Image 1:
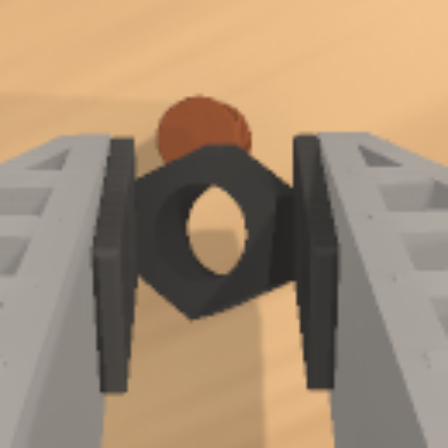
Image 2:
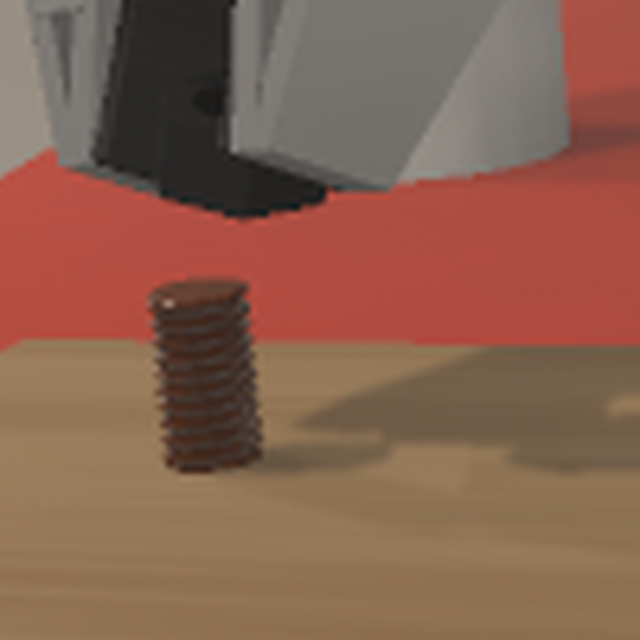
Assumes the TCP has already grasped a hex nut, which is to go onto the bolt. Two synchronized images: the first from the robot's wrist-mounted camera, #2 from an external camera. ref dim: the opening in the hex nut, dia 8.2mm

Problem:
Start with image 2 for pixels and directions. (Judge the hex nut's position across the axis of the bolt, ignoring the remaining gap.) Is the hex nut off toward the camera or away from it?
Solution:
away
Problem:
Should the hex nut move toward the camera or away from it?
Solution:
toward
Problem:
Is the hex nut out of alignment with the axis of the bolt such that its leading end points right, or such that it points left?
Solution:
Left
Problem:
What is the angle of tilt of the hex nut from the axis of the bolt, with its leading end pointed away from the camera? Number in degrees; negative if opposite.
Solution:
13
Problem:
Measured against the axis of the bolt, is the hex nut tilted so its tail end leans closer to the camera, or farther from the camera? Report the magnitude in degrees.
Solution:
13 degrees closer
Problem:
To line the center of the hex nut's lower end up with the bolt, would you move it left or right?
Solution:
Left
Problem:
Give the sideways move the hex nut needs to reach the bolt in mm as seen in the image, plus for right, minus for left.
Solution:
-4 mm
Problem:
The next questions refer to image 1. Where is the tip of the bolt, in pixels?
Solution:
[196, 138]
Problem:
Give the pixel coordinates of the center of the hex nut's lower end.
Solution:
[230, 229]
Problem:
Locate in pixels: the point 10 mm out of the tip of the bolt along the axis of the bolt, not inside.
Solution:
[180, 135]
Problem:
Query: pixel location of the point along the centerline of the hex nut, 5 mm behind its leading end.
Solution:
[208, 231]
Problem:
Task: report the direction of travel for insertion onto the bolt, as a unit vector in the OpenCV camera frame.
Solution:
[0.11, 0.17, 0.98]
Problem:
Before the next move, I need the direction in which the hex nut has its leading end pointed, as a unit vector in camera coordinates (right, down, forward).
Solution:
[0.38, 0.16, 0.91]
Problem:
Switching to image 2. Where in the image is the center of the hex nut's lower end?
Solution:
[238, 184]
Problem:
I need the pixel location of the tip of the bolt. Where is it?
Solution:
[196, 288]
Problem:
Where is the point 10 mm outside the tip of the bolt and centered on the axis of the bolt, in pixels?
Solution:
[183, 159]
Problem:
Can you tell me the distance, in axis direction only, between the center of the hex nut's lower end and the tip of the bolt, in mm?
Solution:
6
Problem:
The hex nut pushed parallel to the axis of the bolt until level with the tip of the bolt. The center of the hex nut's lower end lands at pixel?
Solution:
[246, 261]
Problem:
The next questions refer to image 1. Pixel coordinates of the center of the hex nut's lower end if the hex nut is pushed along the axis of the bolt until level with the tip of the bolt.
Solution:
[238, 225]
